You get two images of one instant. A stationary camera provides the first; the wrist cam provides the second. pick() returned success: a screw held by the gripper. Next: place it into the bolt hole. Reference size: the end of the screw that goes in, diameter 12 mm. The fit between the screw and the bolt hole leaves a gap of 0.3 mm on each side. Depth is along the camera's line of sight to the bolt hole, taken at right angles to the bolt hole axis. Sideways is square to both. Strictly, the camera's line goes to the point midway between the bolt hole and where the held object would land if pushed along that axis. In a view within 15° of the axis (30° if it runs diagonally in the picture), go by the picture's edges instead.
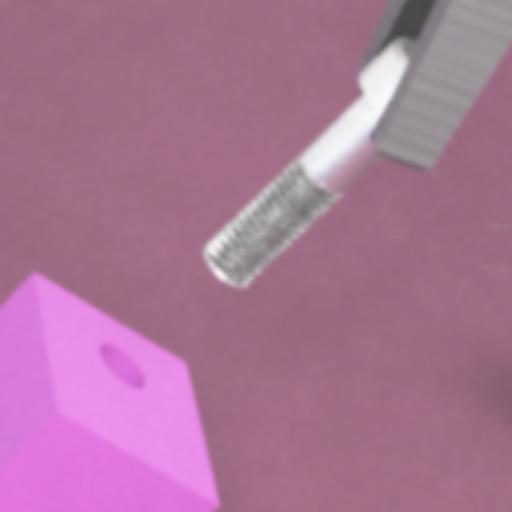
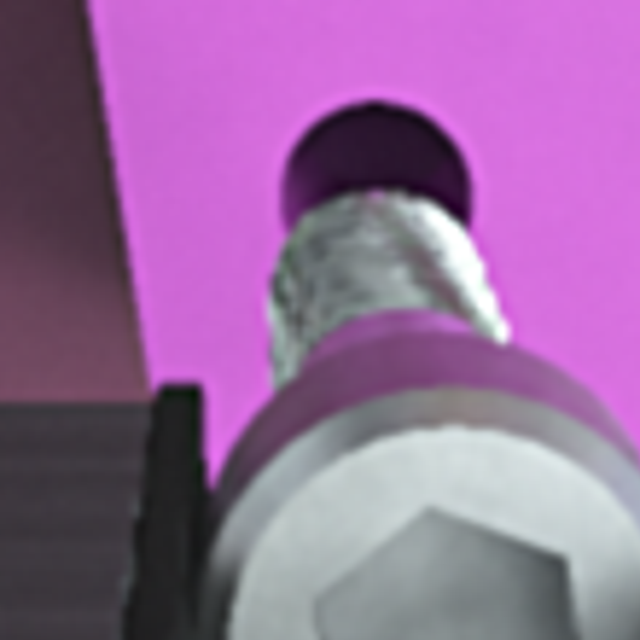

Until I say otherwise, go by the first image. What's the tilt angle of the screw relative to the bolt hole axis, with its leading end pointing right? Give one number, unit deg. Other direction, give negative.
-2

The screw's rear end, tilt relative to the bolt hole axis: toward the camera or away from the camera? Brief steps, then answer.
If it were straight, the screw would be seen about 69° from end-on
It's seen about 66° from end-on
Its rear end leans 69 - 66 = 3° toward the camera, so its leading end points away from the camera
Final answer: Toward
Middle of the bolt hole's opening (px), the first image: x=122, y=366
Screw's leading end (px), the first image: x=224, y=267
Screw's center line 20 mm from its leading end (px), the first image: x=288, y=205
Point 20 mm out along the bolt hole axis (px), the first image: x=183, y=303
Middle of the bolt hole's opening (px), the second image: x=376, y=197
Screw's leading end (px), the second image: x=374, y=297
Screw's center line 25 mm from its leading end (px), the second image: x=398, y=406
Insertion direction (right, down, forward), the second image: [0.04, -0.01, 1.00]
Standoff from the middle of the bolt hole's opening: 32.4 mm
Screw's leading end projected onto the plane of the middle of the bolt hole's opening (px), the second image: x=381, y=186
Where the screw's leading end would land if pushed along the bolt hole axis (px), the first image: x=125, y=368
